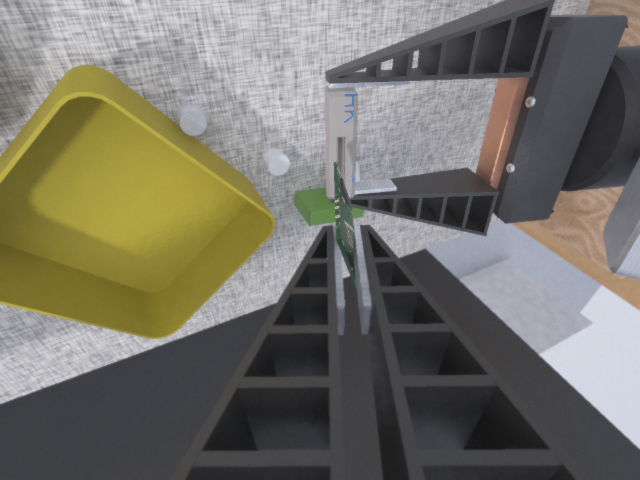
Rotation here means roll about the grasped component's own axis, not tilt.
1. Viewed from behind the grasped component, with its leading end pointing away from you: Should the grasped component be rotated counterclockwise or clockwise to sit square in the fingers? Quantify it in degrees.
Clockwise, 17.7°

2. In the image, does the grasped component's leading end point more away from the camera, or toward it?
Away

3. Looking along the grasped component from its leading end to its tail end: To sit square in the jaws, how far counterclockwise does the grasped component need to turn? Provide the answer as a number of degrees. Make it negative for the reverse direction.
17.7

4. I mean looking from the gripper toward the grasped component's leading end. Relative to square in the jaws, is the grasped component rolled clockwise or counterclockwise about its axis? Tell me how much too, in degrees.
Counterclockwise, 17.7°

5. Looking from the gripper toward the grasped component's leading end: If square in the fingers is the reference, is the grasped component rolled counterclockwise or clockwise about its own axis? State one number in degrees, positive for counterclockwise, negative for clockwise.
17.7
